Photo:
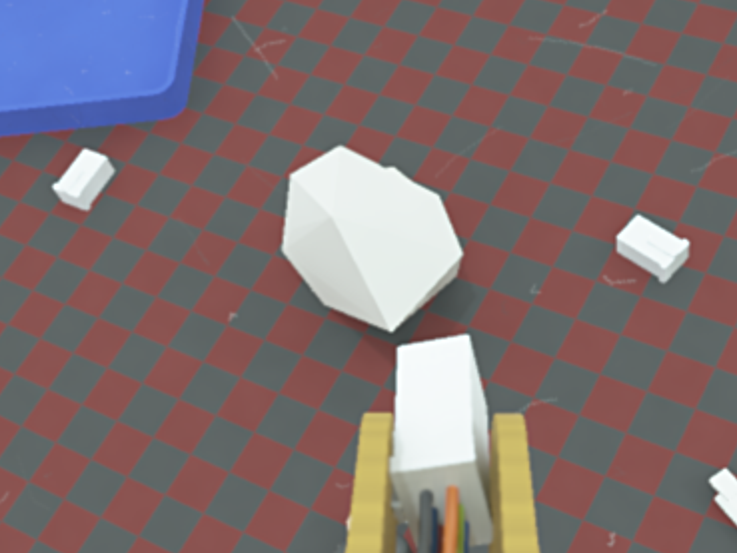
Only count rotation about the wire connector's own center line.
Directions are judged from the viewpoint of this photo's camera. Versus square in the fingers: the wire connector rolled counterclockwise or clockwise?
Counterclockwise
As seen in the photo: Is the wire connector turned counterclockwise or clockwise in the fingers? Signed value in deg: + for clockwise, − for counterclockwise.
-12
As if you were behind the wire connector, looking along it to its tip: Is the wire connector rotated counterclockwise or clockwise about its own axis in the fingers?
Counterclockwise
